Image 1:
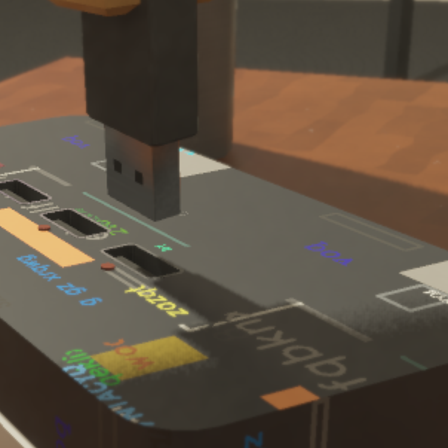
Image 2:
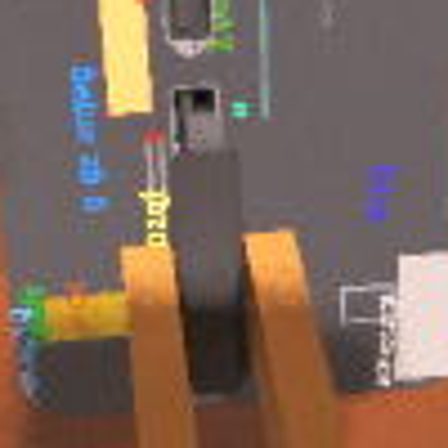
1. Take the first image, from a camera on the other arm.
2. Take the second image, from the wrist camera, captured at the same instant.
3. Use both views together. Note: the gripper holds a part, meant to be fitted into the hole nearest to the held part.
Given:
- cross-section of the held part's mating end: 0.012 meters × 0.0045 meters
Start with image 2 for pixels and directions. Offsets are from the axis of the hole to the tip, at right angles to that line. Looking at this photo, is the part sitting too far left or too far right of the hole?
It's sitting too far right.
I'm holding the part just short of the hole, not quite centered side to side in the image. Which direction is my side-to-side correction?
Leftward.
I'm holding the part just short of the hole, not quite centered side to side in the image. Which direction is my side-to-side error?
Rightward.
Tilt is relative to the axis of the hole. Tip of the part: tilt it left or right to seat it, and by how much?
Left by 5°
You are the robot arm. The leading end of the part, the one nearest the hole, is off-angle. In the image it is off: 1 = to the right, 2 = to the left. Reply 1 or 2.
1
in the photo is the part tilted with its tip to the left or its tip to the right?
right
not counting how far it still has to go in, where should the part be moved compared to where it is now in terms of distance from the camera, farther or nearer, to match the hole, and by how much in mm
farther, 0.8 mm
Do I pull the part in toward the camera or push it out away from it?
Push it out away from the camera, 0.8 mm.
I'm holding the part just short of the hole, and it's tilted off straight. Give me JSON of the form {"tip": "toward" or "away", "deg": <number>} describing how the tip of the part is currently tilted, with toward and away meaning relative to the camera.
{"tip": "toward", "deg": 3}
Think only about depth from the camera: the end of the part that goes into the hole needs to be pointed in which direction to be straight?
Away from the camera
